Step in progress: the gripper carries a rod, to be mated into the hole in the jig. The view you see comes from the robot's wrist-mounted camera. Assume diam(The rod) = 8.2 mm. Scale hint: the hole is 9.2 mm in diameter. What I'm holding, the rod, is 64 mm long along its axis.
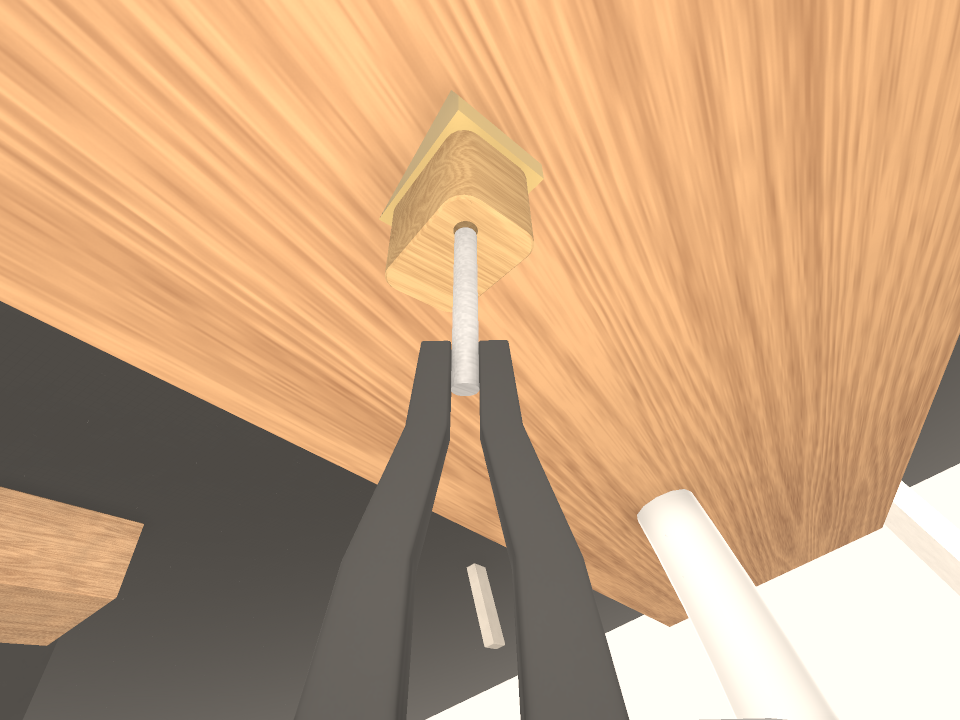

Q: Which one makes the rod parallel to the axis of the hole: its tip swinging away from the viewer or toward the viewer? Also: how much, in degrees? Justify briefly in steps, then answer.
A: Tip at (465, 236)
50 mm back along its center line: (465, 350)
If it were straight, that would be at (465, 350)
The difference has a component of 0.0 px away from the viewer
At about 1.78 px/mm, that's 0.0 / 1.78 = 0.0 mm
Its back end leans asin(0.0 / 50) = 0° that way
Final answer: 0°
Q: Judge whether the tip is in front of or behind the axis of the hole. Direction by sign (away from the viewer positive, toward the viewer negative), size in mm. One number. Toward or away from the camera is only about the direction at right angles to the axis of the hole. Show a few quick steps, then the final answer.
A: Tip at (465, 236), hole at (465, 231)
Gap along the axis ≈ 2.9 mm
Pushed straight in, it lands at (465, 230)
Its miss has a component of 0.1 px toward the viewer
Scale that way ≈ 2.12 px/mm
Offset = 0.1 / 2.12 = 0.0 mm
Final answer: 0.0
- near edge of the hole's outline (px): (465, 221)
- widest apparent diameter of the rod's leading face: 22 px
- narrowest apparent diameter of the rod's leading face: 17 px
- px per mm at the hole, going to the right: 2.7
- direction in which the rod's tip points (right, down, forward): [-0.02, -0.85, 0.52]
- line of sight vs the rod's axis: 42°
